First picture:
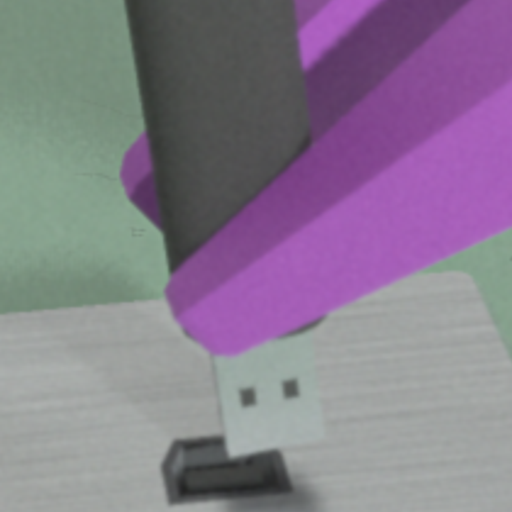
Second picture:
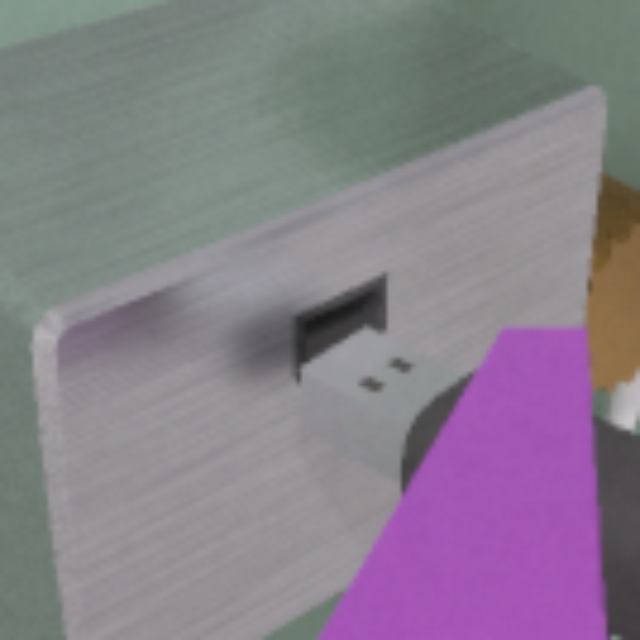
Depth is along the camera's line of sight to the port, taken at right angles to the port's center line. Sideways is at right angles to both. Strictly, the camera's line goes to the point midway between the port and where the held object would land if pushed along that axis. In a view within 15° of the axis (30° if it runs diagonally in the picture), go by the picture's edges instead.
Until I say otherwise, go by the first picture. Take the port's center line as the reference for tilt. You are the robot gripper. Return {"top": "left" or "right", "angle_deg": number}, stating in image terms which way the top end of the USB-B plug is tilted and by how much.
{"top": "left", "angle_deg": 6}

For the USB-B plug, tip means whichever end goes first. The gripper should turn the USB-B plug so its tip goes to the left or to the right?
So the tip goes to the left.

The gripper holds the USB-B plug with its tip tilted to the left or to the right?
The tip is tilted to the right.

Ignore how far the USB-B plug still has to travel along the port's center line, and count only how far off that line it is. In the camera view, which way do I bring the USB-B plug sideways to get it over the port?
To the left

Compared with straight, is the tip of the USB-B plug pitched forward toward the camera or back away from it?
The tip is pitched back away from the camera.

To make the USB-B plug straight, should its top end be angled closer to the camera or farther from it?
It should be angled farther from the camera.

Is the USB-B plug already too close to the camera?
No

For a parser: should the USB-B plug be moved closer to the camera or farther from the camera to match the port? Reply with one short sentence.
It should be moved closer to the camera.
